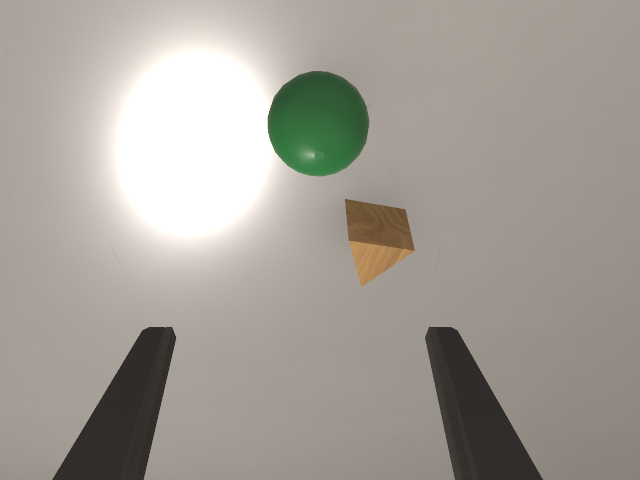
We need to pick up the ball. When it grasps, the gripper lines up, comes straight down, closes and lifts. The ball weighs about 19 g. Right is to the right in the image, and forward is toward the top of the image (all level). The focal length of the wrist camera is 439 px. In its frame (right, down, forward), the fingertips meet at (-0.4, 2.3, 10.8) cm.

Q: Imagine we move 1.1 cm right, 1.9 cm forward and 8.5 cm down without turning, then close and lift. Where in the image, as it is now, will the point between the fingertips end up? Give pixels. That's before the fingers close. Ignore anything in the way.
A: (335, 89)

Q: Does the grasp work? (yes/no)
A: no

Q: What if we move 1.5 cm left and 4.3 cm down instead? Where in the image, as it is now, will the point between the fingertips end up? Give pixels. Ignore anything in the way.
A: (254, 214)

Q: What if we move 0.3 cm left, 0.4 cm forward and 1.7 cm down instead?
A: (291, 267)

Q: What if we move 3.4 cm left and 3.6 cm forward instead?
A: (114, 229)

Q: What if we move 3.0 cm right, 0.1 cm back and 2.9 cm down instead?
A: (404, 244)

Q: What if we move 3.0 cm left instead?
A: (177, 333)

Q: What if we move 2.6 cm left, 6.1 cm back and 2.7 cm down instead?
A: (240, 356)

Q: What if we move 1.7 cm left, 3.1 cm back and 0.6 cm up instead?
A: (247, 407)

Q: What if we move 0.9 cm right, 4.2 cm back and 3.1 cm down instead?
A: (331, 318)
